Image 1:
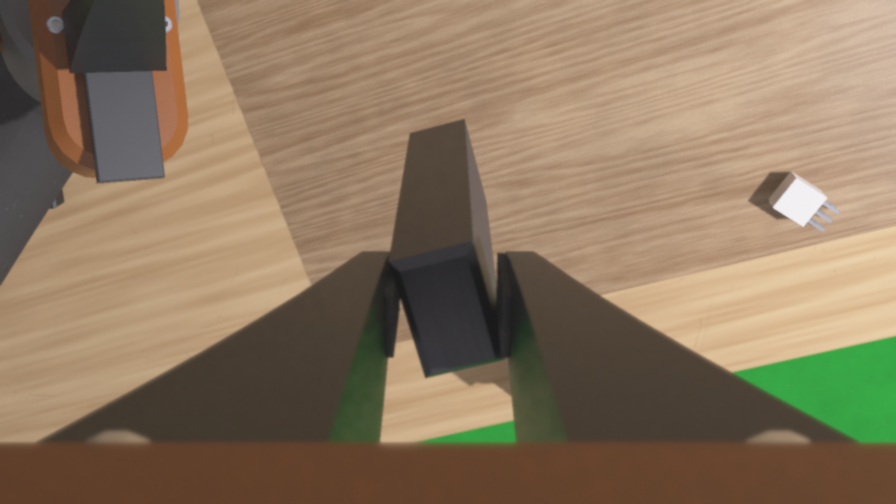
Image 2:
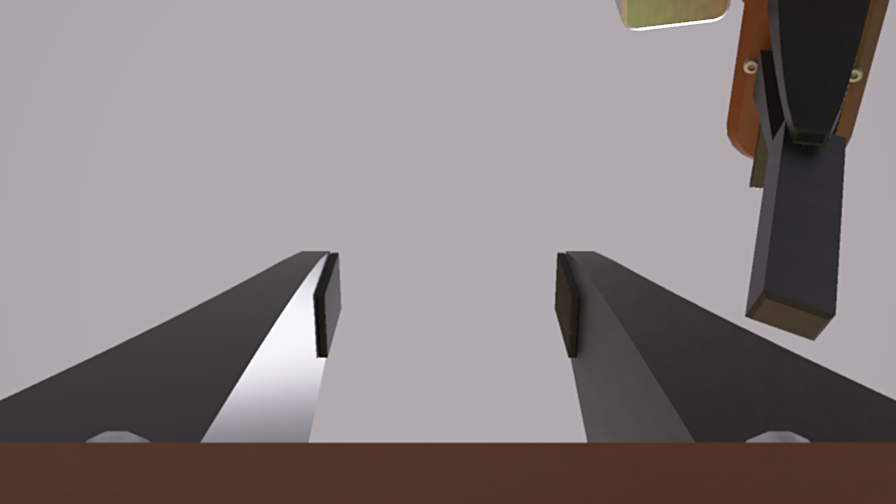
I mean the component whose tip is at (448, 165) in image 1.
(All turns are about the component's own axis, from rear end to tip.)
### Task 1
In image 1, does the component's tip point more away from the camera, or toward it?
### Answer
Away

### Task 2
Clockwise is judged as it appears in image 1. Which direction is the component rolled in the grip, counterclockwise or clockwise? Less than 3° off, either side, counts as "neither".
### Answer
Counterclockwise

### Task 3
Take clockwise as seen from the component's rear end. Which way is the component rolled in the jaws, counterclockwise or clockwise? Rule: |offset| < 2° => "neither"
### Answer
Counterclockwise
